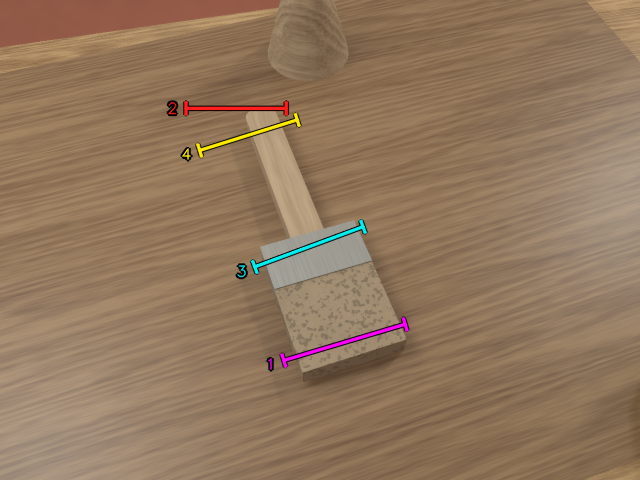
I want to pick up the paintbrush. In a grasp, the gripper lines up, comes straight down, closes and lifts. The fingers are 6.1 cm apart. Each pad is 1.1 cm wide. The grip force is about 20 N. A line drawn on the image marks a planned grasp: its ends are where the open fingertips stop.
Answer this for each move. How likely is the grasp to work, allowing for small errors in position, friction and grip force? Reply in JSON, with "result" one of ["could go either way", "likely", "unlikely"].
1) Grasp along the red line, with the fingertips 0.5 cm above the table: {"result": "unlikely"}
